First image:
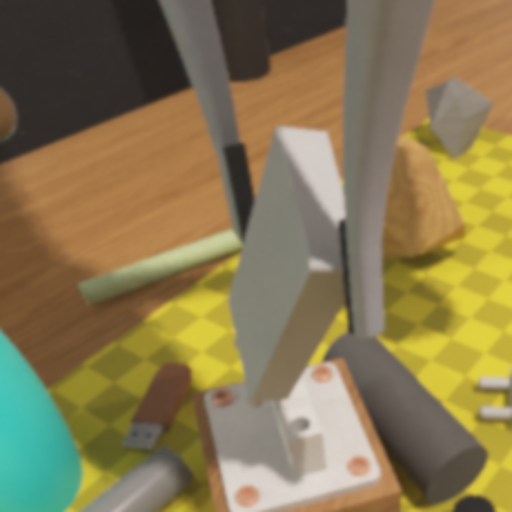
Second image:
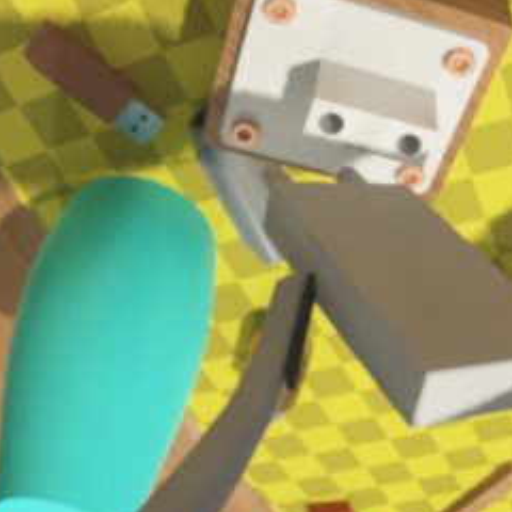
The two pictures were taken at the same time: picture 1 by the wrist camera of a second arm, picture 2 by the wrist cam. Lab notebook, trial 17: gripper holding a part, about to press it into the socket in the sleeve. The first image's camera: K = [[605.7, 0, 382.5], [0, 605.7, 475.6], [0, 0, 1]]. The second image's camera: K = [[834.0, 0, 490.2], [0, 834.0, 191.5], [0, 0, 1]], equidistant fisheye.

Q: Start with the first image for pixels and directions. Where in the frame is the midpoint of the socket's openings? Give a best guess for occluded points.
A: x=293, y=402
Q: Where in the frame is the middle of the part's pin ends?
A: x=248, y=372
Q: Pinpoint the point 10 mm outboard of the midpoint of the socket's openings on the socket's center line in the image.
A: x=288, y=376
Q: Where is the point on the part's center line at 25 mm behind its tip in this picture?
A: x=266, y=327
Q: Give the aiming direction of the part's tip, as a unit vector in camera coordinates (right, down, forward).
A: [-0.37, 0.29, 0.88]
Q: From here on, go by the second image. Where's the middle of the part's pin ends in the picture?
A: x=308, y=174
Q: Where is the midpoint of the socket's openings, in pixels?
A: x=370, y=134
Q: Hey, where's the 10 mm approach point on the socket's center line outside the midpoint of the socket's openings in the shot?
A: x=369, y=163
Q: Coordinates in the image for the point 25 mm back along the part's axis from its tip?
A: x=362, y=234
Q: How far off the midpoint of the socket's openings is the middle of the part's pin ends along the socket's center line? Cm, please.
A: 0.6 cm
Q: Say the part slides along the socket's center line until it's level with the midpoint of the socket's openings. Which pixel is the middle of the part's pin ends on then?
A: x=311, y=158
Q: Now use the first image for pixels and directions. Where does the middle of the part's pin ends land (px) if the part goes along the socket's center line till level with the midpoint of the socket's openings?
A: x=251, y=386
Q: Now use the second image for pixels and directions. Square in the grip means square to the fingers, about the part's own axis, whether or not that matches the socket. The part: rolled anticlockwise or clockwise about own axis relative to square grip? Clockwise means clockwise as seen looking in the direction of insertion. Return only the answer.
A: Clockwise
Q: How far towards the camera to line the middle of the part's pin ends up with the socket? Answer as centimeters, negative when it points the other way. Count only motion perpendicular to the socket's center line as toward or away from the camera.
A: +0.7
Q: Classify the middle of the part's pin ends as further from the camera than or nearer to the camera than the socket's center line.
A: Further
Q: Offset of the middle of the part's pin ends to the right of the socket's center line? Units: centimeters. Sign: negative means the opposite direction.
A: -1.2
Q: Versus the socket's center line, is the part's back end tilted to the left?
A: No
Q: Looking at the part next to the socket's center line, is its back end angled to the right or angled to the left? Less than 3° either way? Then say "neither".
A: Right
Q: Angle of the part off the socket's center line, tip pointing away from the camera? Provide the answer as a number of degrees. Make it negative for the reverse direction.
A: +11
